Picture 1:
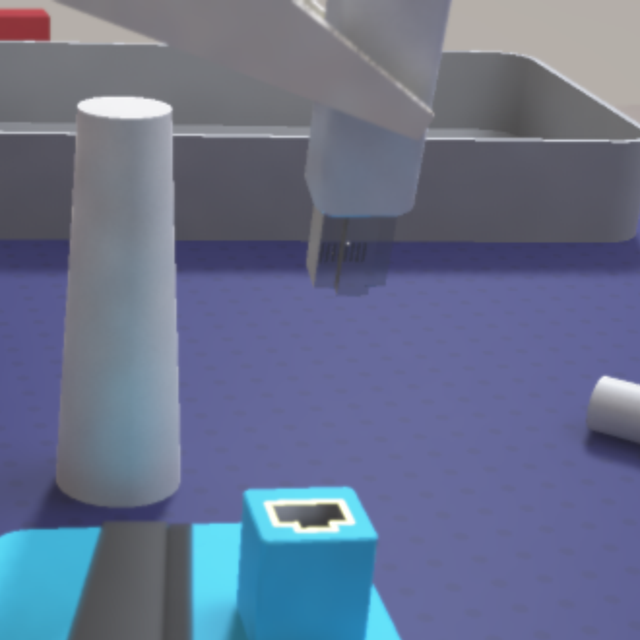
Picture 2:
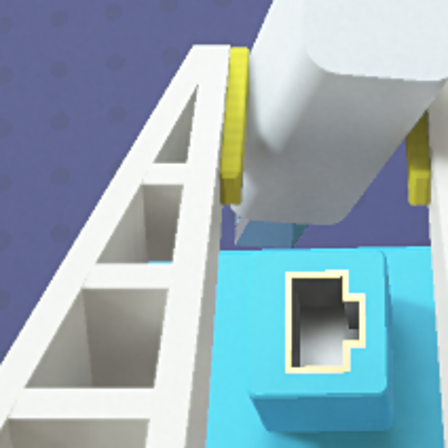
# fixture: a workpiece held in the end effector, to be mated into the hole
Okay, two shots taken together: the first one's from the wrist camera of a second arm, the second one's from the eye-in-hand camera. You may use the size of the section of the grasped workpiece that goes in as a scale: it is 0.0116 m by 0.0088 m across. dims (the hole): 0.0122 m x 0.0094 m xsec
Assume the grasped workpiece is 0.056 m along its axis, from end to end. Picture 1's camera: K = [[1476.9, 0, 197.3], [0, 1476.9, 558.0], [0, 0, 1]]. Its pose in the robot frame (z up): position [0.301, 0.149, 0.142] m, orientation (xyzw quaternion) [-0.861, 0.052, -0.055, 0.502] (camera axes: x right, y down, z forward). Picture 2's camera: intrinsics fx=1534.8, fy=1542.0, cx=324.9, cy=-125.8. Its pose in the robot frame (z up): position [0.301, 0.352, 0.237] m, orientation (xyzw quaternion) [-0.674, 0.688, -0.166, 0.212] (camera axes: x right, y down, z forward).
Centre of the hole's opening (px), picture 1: (309, 512)
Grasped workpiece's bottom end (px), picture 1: (345, 276)
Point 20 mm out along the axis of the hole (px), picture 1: (318, 405)
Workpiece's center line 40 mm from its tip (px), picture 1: (382, 38)
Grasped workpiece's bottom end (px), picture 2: (264, 198)
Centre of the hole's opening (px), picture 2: (317, 321)
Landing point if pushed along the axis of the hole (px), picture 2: (294, 297)
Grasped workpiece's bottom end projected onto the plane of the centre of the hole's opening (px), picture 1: (323, 503)
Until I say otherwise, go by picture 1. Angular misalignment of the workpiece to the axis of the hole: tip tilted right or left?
Left
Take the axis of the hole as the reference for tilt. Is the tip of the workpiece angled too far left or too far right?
Too far left
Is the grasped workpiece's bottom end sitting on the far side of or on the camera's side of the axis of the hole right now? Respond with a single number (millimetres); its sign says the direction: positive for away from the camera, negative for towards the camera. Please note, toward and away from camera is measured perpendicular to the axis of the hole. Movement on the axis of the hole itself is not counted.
+4.0
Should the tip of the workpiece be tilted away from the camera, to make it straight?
No
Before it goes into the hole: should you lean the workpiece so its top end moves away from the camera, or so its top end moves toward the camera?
away
